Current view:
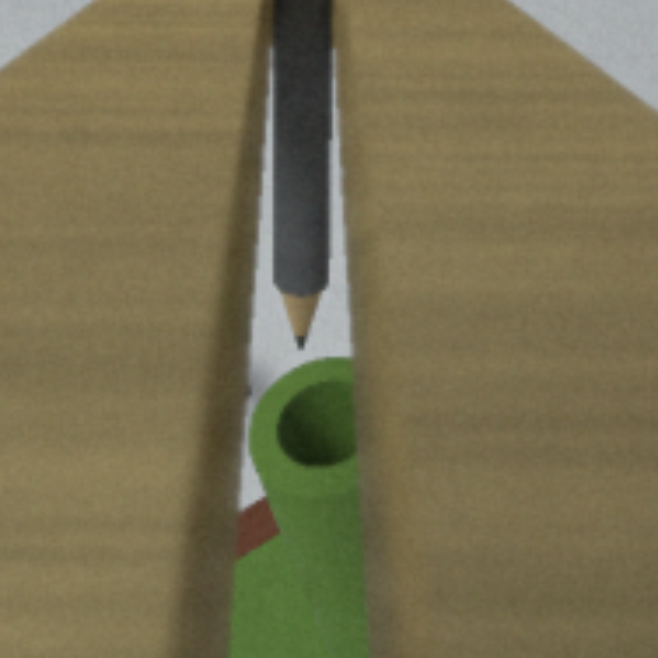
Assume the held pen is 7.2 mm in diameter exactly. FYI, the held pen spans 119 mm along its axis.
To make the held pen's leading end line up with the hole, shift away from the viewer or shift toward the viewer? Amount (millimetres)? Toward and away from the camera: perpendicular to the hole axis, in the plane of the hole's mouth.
Toward, 10 mm

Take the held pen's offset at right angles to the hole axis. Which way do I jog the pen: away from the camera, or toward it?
toward

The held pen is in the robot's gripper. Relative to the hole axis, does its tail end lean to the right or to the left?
Right

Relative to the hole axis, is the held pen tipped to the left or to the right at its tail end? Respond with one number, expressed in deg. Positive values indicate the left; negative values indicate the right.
-16

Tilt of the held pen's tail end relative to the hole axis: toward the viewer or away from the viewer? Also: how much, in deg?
Away, 6 degrees

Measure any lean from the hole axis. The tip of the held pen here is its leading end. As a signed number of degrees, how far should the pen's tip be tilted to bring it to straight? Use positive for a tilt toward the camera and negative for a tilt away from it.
-6°

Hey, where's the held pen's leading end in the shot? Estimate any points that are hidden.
(300, 348)

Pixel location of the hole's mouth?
(325, 422)

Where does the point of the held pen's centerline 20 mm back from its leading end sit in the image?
(301, 211)

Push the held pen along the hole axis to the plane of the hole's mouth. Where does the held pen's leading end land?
(306, 364)

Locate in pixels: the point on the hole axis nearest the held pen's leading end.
(319, 405)
